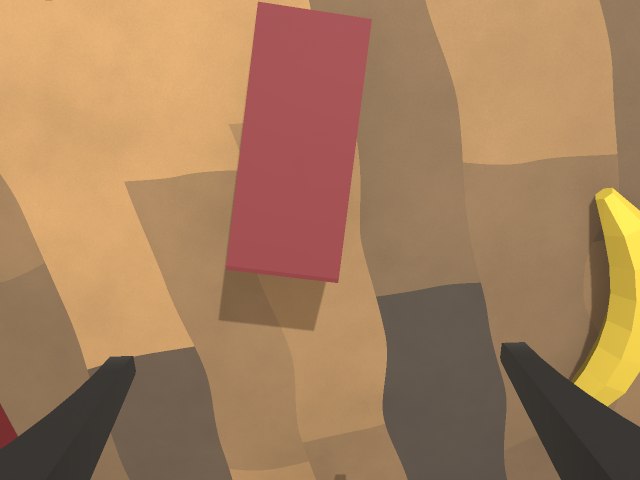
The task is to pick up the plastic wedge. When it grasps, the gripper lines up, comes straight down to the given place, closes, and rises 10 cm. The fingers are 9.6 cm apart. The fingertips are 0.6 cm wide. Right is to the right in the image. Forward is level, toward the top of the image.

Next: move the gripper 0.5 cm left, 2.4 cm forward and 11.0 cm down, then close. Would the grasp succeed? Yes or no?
No
